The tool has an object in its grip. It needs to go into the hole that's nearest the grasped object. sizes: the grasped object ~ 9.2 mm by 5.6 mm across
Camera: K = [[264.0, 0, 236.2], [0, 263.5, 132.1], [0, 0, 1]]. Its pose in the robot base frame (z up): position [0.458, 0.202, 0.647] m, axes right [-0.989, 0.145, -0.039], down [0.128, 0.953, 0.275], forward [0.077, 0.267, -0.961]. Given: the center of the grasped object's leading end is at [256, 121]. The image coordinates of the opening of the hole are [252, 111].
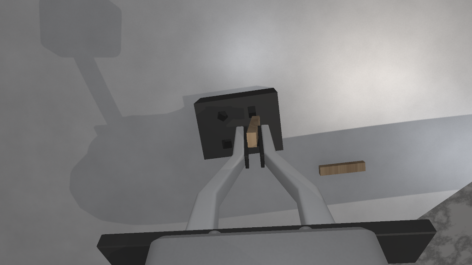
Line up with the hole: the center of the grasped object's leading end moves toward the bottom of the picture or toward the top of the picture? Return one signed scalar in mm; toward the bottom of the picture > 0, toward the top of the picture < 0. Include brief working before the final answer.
Tip at [256, 121], hole at [252, 111]
Gap along the axis ≈ 23.5 mm
Pushed straight in, it lands at [255, 115]
Its miss has a component of 3.2 px toward the bottom of the picture
Scale that way ≈ 1.18 px/mm
Offset = 3.2 / 1.18 = 2.7 mm
=> -2.7
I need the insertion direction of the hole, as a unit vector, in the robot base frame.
[0.00, 0.00, -1.00]
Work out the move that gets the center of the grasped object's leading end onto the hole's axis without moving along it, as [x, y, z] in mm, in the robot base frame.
[2.3, -3.1, 0.0]
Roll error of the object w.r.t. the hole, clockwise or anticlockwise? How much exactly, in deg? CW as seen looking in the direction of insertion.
clockwise, 4 deg
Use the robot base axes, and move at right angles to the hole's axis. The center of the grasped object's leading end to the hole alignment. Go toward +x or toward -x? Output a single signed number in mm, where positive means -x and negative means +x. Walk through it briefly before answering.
Move to the right ≈ -2.7 mm, along [-0.99, 0.14, 0.00]
Move toward the bottom of the picture ≈ -2.7 mm, along [0.14, 0.99, 0.00]
x: -2.7 × -0.99 + -2.7 × 0.14 = 2.3 mm
=> -2.3
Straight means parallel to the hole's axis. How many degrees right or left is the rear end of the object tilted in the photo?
5° left.
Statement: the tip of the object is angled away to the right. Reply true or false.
true
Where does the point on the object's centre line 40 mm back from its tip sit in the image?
[252, 138]
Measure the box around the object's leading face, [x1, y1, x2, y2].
[251, 115, 260, 127]
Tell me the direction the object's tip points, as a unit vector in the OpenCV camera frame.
[0.13, -0.29, 0.95]
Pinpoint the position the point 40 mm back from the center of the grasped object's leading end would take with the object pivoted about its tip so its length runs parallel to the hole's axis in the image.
[258, 137]
